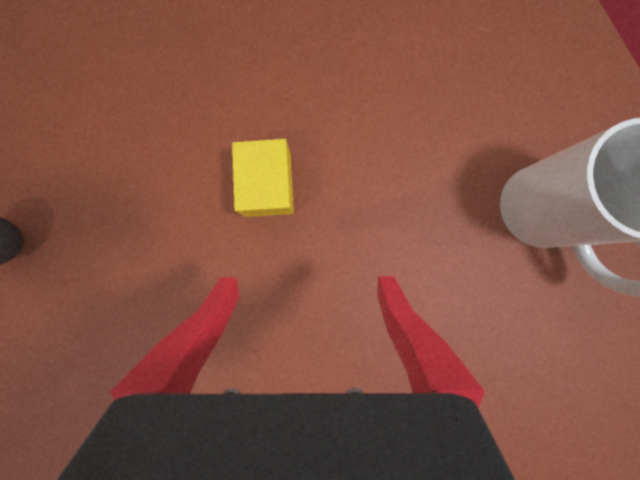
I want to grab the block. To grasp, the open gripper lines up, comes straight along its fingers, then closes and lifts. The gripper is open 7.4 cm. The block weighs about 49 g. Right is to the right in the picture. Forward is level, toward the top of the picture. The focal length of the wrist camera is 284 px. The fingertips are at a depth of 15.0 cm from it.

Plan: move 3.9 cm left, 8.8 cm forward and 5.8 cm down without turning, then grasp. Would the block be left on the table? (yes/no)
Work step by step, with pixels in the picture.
Open fingertips: [212, 164] and [309, 162]
Their height above the table: 1.6 cm
Way in: clear.
The fingers overlap it by 1.7 cm from their tips.
Width at the pads: 3.9 cm
Once gripped, the pads press on it head-on.
Weight: about 49 g
Center of mass: [264, 180]
The pads can hold that.
Answer: no
